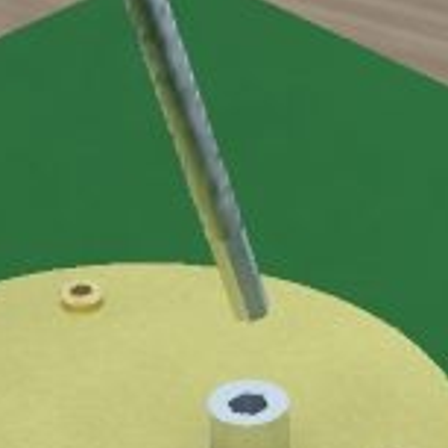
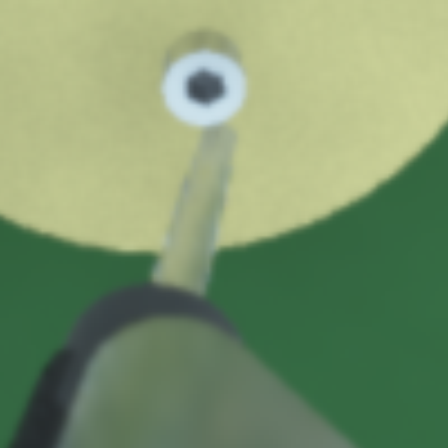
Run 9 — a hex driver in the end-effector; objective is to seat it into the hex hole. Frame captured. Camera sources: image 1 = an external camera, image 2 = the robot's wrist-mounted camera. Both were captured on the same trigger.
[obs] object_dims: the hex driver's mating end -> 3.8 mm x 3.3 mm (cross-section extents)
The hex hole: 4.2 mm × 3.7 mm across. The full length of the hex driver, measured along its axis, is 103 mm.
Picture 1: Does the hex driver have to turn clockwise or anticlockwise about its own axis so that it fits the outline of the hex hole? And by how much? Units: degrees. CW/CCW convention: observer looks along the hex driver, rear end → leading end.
Can't tell exactly from this view: probably between 14° anticlockwise and 42° anticlockwise. I'd look again from closer, or from another side.

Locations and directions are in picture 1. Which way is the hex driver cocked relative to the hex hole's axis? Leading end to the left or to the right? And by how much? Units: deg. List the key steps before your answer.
Leading end at [253, 313]
30 mm back along its center line: [164, 53]
If it were straight, that would be at [243, 39]
The difference has a component of 80.1 px to the left
At about 10.73 px/mm, that's 80.1 / 10.73 = 7.5 mm
Its rear end leans asin(7.5 / 30) = 14° that way, so its leading end points to the right
So: Right, 14°
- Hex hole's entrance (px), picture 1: [248, 402]
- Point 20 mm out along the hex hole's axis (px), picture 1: [242, 229]
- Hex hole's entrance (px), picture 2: [204, 88]
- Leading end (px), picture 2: [218, 139]
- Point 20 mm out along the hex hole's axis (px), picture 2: [210, 188]
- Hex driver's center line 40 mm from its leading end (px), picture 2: [176, 290]
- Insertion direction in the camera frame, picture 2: [-0.10, -0.62, 0.78]
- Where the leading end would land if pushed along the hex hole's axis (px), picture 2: [215, 92]
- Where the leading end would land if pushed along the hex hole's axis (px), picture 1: [256, 397]

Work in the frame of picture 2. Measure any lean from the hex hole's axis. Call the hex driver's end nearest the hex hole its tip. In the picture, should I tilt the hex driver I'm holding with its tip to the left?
Yes

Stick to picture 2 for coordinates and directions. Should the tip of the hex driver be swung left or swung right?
It should be swung left.
